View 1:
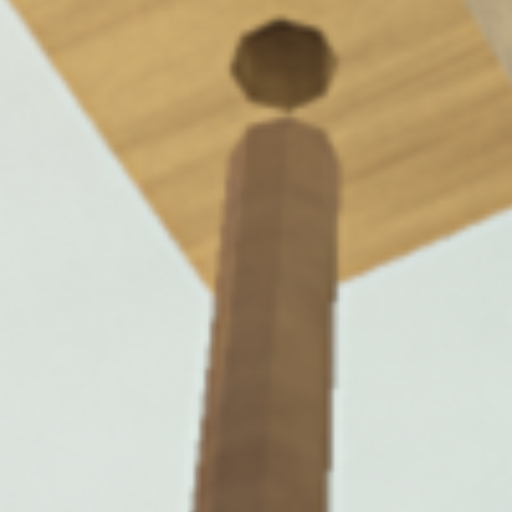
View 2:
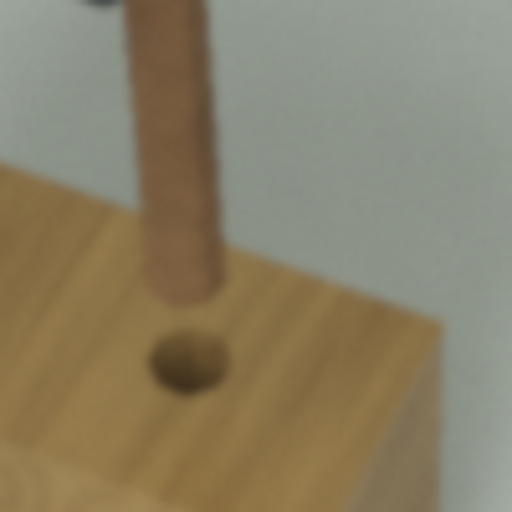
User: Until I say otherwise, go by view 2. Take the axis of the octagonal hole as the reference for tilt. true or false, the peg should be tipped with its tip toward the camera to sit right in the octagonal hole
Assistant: true

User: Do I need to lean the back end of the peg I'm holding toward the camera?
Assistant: No.

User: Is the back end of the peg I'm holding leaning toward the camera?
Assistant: Yes.
